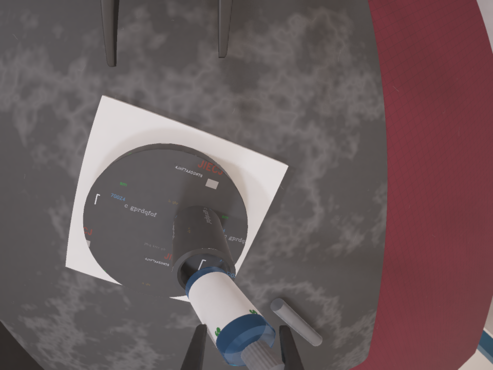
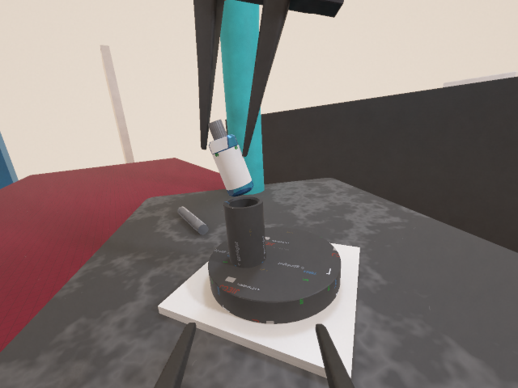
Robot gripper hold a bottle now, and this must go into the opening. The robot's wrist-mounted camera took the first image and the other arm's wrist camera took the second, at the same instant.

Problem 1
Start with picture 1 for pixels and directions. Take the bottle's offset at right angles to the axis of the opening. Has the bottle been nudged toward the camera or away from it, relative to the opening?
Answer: Toward it

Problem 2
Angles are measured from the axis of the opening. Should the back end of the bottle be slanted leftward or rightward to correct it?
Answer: It should be slanted leftward.

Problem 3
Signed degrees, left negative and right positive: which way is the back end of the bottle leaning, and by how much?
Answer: +16°
